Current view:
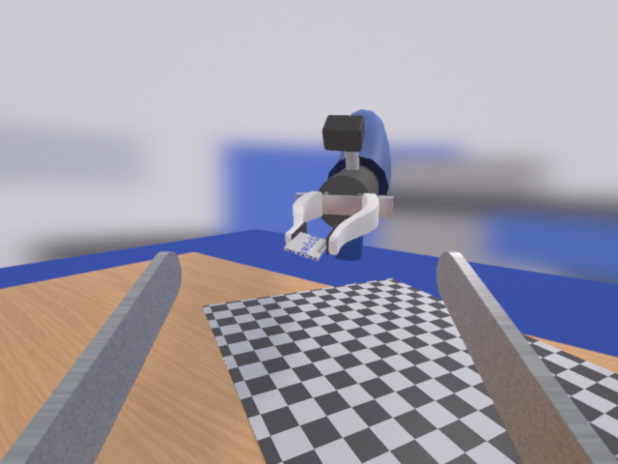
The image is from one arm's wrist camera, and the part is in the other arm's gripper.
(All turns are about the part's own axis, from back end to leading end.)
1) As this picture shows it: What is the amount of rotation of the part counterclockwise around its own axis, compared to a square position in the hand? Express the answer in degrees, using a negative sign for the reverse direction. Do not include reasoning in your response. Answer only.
-12

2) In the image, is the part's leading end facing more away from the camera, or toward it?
toward

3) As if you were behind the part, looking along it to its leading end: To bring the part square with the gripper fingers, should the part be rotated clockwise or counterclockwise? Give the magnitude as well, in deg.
12 degrees clockwise

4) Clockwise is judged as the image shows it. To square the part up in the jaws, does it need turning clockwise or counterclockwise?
counterclockwise
